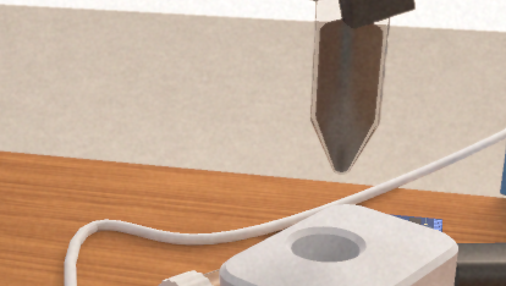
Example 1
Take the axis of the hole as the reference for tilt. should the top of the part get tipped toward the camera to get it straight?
no
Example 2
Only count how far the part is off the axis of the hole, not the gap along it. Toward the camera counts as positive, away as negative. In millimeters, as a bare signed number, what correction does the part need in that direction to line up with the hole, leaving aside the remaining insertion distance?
13
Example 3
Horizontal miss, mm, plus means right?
4 mm
